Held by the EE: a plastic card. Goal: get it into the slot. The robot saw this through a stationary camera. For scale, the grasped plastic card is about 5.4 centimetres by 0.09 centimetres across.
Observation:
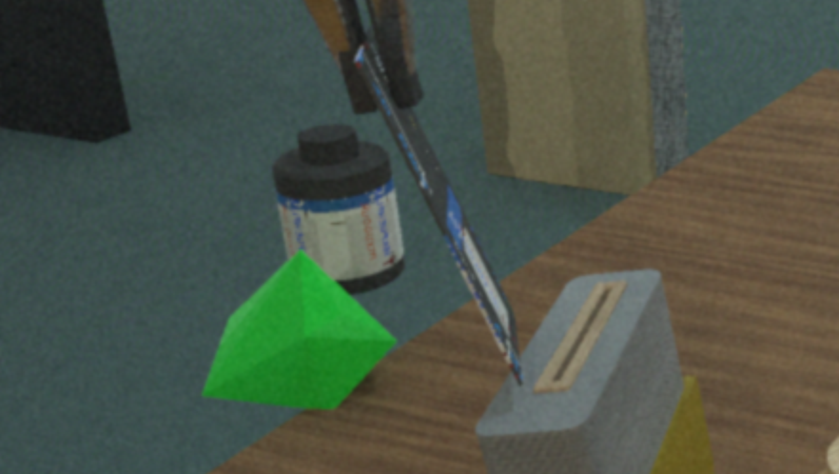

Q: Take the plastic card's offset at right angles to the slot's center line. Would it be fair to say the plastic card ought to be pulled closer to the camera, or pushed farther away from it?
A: pushed
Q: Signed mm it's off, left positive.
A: 17.4 mm
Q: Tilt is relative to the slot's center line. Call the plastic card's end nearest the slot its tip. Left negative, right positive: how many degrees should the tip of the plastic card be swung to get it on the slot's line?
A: -11.2°
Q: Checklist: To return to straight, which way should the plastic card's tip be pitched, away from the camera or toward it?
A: The tip should be pitched 4.1° away from the camera.
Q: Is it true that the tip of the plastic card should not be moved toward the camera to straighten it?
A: Yes
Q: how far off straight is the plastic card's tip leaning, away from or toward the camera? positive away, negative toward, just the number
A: -4.1°
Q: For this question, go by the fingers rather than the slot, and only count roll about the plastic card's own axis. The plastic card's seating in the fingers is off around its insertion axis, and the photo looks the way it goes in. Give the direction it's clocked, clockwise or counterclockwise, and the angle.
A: counterclockwise, 13.0°
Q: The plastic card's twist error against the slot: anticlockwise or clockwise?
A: The twist error is anticlockwise.
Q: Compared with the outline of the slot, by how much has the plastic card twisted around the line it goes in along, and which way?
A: Anticlockwise, 20.8°.
